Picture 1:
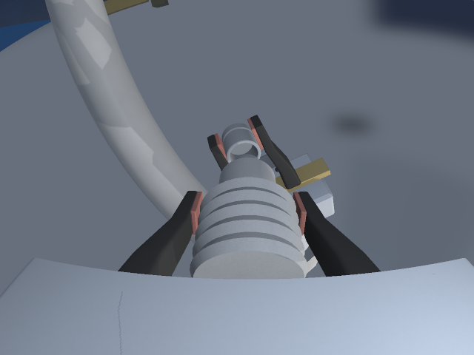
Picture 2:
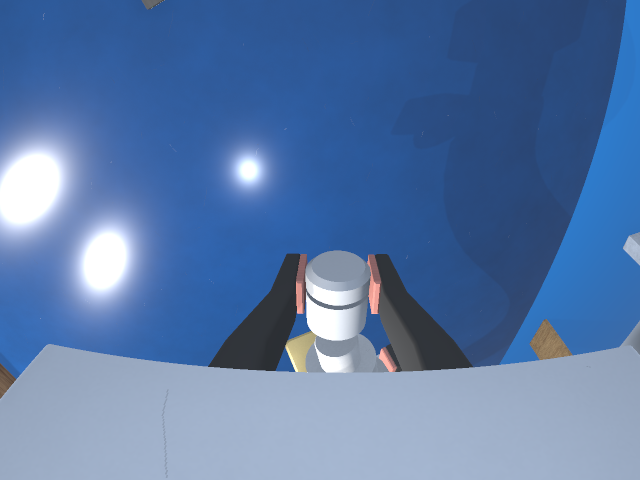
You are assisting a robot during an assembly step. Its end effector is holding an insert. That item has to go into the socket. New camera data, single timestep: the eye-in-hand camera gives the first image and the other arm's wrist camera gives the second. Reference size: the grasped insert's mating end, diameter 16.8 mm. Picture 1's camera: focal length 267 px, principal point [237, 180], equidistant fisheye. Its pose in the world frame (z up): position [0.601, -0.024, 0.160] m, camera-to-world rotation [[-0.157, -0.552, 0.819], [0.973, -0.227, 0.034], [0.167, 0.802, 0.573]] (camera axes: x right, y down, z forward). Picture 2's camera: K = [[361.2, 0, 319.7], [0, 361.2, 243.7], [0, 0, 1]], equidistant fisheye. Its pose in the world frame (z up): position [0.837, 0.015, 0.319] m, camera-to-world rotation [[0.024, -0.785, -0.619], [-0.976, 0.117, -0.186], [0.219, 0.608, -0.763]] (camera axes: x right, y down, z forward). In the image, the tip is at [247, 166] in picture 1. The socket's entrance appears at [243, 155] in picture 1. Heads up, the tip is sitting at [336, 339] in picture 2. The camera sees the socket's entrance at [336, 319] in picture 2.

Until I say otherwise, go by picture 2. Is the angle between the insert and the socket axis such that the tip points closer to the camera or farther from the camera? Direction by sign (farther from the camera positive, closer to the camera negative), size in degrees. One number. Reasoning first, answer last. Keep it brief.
Tip at [336, 339]
20 mm back along its center line: [342, 366]
If it were straight, that would be at [334, 371]
The difference has a component of 4.4 px farther from the camera
At about 1.86 px/mm, that's 4.4 / 1.86 = 2.4 mm
Its back end leans asin(2.4 / 20) = 7° that way, so its tip points closer to the camera
Answer: -7
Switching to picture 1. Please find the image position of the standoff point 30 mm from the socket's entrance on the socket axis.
[255, 188]
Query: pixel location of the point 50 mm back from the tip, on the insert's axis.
[248, 234]
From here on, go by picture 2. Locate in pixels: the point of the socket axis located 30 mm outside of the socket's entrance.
[333, 370]
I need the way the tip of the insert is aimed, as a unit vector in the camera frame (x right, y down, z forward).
[-0.16, -0.77, -0.62]
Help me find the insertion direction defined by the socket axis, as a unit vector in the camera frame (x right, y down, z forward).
[0.00, -0.84, -0.54]
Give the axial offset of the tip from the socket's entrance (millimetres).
10.9 mm
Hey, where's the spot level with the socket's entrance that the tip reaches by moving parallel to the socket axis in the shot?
[337, 319]
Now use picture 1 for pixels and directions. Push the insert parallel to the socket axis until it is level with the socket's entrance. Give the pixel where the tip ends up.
[243, 155]
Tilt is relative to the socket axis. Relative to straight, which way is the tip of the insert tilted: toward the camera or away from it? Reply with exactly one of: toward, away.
away
